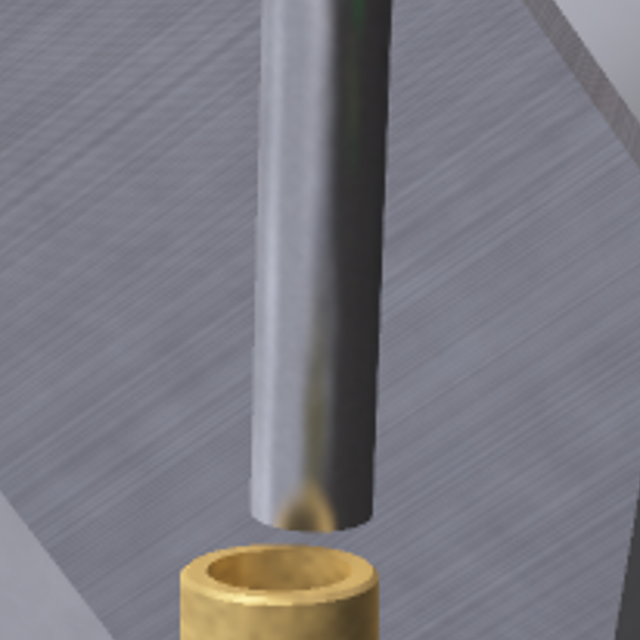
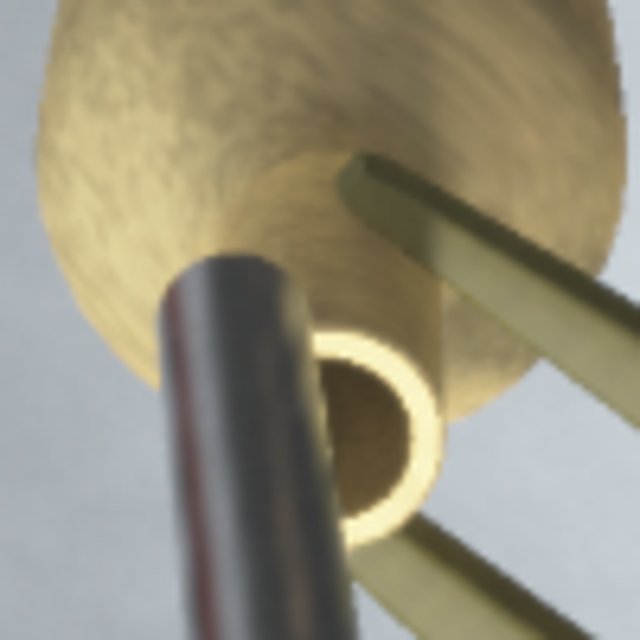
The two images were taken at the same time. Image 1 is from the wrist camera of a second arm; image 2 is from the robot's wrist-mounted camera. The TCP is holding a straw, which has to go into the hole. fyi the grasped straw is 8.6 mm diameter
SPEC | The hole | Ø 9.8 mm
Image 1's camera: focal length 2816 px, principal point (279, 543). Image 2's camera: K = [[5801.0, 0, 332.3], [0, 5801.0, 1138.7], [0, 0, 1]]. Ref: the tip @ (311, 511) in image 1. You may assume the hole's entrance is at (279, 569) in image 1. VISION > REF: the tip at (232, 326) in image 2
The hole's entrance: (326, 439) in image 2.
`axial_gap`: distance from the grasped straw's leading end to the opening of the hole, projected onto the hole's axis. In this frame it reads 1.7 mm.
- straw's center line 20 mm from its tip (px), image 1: (320, 229)
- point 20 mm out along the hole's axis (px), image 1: (279, 273)
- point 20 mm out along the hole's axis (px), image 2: (323, 573)
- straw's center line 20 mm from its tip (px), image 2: (249, 462)
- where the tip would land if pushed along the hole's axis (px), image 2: (233, 315)
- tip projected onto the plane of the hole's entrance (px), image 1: (311, 535)
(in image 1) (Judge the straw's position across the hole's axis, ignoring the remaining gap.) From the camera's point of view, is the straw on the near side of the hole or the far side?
The far side.
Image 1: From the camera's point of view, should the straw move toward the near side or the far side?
Toward the near side.
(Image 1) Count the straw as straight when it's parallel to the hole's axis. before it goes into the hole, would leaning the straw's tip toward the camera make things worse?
no
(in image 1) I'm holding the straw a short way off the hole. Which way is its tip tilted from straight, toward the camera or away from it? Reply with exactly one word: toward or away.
away
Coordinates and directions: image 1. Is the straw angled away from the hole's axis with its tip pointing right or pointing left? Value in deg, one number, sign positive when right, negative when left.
-1.5
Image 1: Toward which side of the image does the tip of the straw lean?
Left
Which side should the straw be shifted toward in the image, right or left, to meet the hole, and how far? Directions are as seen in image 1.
Left, 2 mm
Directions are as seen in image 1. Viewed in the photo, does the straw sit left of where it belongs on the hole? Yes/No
No
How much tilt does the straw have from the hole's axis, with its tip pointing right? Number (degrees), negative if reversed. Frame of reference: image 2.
-3.8
